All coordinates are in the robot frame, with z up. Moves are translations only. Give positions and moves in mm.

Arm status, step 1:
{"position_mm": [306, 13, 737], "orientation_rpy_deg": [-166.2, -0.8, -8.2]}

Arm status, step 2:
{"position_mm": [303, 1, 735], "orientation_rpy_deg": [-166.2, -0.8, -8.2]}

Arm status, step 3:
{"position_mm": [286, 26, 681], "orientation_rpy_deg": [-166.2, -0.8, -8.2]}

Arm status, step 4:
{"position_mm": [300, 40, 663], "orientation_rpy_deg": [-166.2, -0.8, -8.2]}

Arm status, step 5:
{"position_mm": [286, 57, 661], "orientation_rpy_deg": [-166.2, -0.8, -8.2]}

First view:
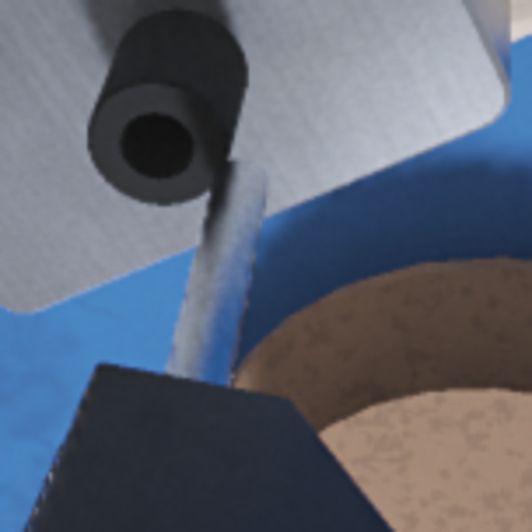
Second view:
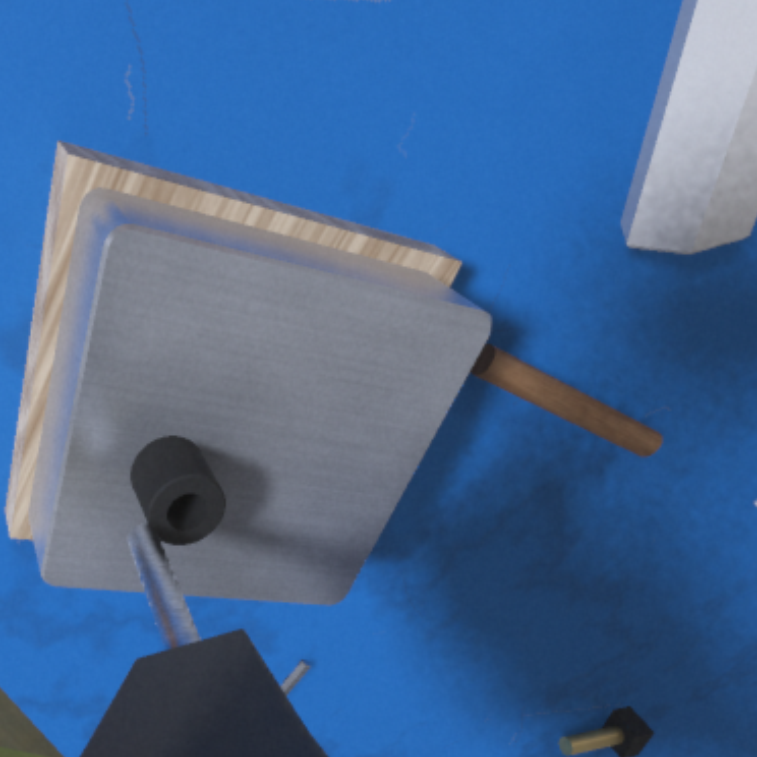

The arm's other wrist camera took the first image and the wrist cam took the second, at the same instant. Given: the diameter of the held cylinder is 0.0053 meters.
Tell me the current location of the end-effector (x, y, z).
[286, 57, 661]
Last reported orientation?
[-166.2, -0.8, -8.2]
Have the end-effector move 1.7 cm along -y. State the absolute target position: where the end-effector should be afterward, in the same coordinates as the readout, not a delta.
[286, 40, 661]
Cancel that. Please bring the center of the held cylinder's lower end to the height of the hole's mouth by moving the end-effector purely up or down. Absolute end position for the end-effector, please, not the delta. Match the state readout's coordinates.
[286, 57, 661]
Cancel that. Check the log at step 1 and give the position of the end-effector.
[306, 13, 737]
